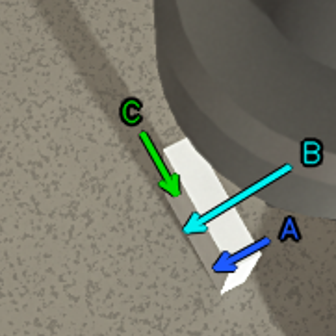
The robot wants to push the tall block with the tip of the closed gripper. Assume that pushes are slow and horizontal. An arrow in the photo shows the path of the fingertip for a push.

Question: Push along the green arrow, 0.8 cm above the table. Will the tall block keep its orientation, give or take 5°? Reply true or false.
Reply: true
